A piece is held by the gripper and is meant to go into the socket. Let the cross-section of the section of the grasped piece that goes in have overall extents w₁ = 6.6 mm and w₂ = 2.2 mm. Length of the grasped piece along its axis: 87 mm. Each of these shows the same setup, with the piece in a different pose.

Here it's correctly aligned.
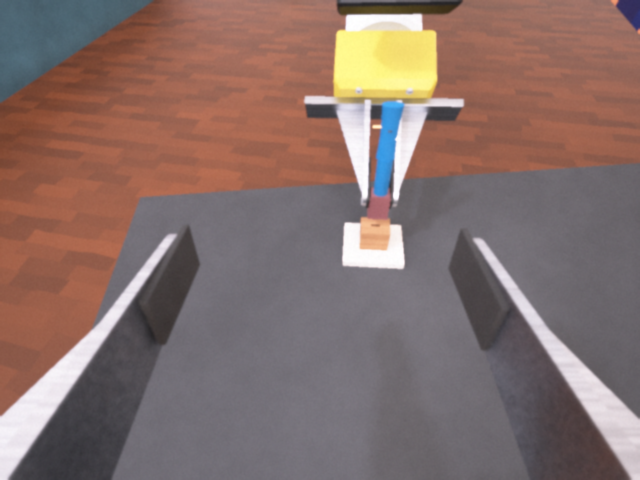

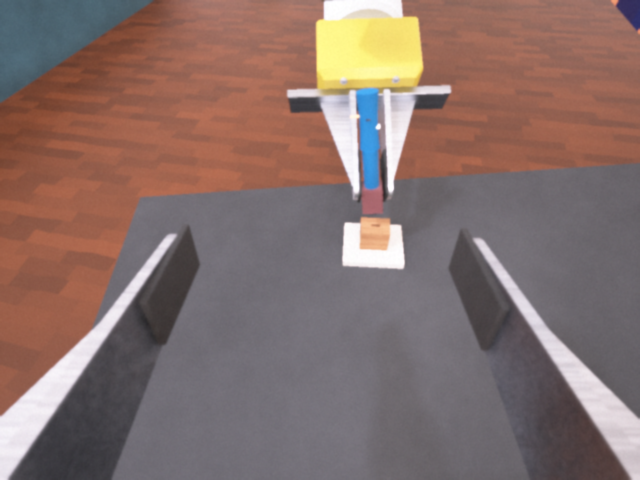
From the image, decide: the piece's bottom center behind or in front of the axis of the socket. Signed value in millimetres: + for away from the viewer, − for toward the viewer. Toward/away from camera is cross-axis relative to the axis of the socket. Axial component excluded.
-3.4
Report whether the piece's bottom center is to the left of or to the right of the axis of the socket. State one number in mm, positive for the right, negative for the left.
-2.9
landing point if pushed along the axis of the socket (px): (371, 228)
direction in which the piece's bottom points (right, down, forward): [0.15, 0.64, 0.76]
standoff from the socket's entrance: 15.3 mm

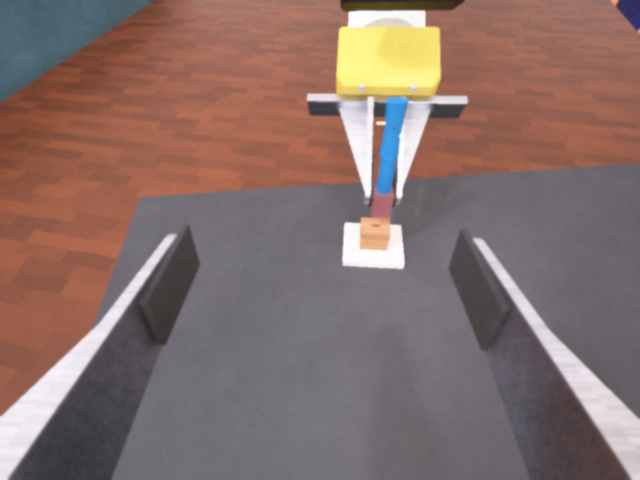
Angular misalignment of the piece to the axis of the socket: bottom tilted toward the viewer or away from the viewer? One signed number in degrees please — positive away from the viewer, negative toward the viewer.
-1
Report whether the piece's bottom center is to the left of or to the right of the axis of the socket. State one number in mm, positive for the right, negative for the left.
1.9
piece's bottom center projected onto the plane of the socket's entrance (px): (378, 225)
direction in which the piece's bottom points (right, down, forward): [0.02, 0.64, 0.77]
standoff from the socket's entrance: 8.3 mm

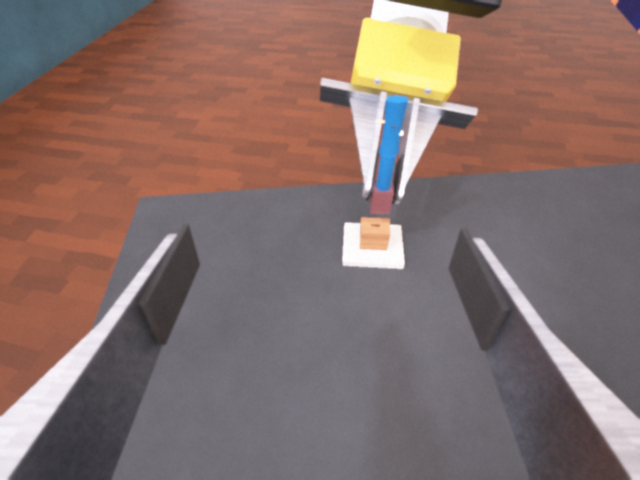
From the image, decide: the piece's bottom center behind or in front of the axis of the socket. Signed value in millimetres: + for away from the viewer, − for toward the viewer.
1.9
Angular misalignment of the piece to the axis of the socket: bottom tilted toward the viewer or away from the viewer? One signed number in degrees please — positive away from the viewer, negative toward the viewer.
3
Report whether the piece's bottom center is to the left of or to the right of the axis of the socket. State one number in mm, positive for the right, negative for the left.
1.2
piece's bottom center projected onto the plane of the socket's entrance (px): (377, 223)
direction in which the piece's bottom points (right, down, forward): [0.04, 0.59, 0.81]
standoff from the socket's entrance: 11.4 mm

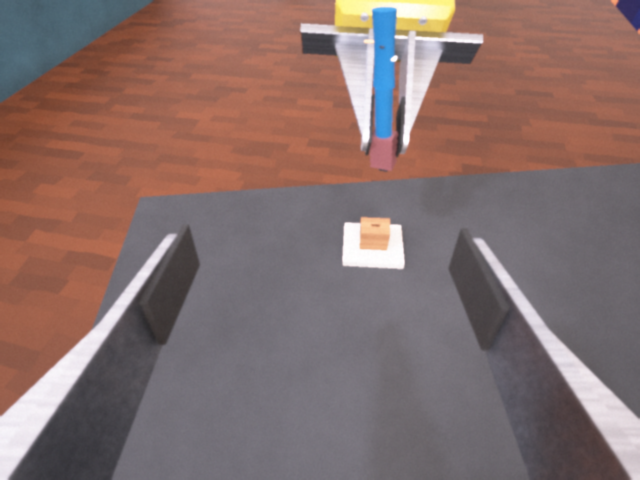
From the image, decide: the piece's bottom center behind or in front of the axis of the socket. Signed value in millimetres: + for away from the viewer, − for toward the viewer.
1.3
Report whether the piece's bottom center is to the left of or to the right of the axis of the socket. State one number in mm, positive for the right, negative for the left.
-0.2
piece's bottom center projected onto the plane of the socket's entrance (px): (375, 223)
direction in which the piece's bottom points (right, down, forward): [0.13, 0.63, 0.76]
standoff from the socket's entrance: 49.8 mm

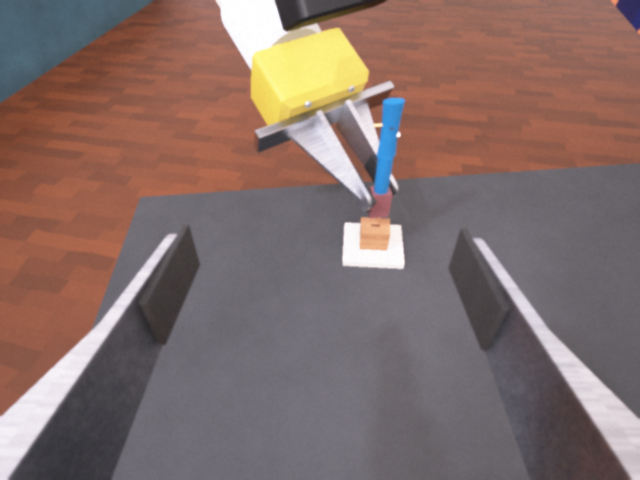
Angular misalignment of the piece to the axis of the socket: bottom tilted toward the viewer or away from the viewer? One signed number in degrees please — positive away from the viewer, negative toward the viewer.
0
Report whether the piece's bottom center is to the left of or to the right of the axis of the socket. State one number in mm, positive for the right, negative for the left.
0.1
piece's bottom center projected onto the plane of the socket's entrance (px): (375, 225)
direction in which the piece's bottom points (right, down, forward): [0.03, 0.63, 0.78]
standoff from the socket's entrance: 8.5 mm

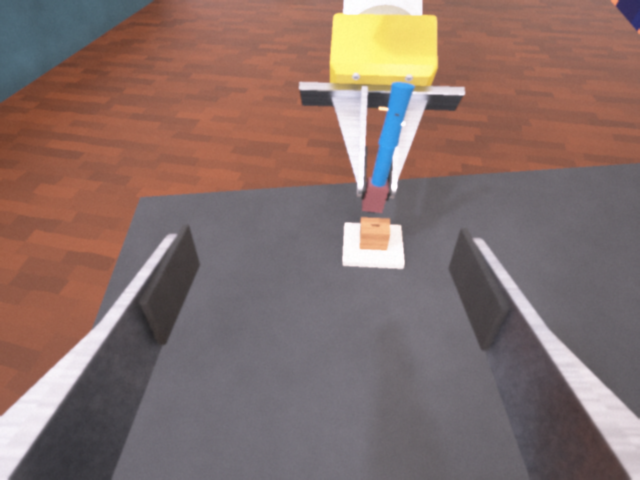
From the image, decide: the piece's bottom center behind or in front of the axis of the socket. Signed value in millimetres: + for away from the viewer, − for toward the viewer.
-4.3
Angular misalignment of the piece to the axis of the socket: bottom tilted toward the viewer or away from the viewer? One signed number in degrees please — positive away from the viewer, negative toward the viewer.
-3
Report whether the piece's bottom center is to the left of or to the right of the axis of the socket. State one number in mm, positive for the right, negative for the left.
-4.6
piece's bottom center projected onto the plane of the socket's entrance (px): (368, 228)
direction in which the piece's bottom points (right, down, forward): [-0.07, 0.65, 0.75]
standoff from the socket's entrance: 17.5 mm

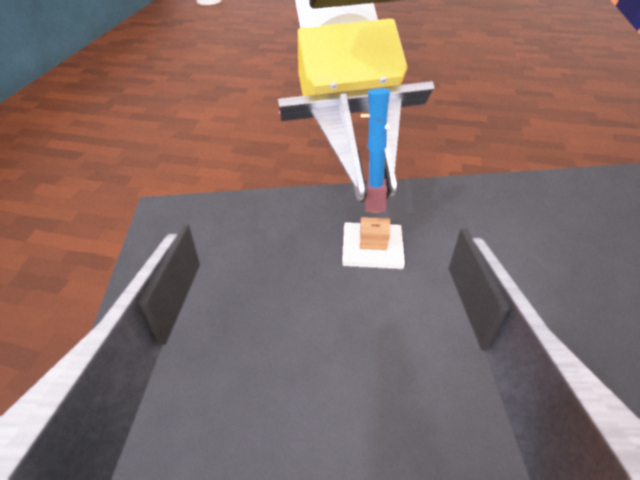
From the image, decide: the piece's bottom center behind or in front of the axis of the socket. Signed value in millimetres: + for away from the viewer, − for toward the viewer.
1.9
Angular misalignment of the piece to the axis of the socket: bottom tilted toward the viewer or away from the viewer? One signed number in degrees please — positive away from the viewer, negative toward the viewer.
-1
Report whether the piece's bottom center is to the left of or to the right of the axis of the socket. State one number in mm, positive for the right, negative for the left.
-1.6
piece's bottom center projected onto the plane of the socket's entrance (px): (373, 222)
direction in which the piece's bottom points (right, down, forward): [0.10, 0.65, 0.76]
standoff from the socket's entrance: 11.9 mm
